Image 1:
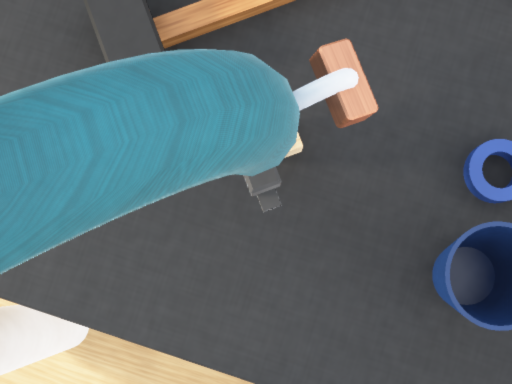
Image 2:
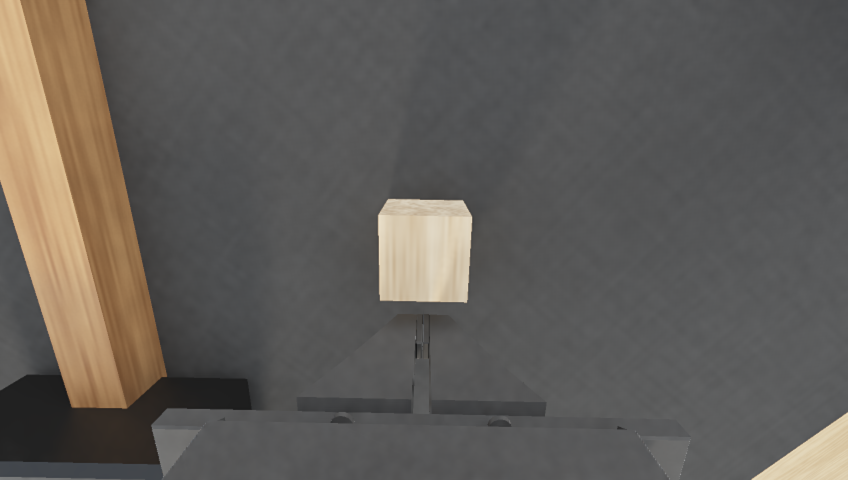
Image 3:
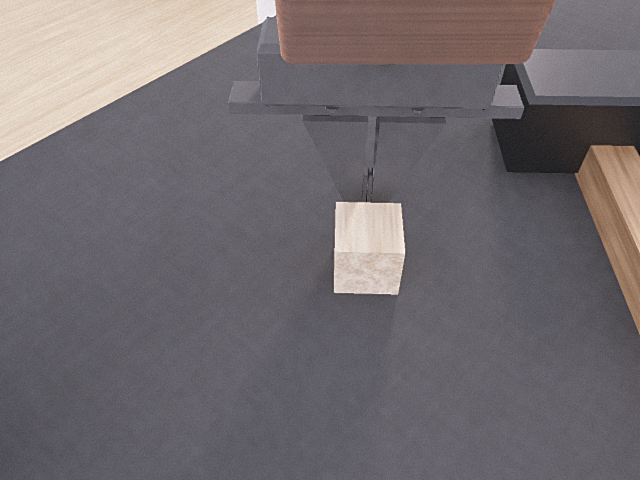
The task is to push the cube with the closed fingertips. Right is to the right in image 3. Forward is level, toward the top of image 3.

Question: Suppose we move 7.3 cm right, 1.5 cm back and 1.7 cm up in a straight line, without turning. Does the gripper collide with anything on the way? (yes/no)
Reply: no
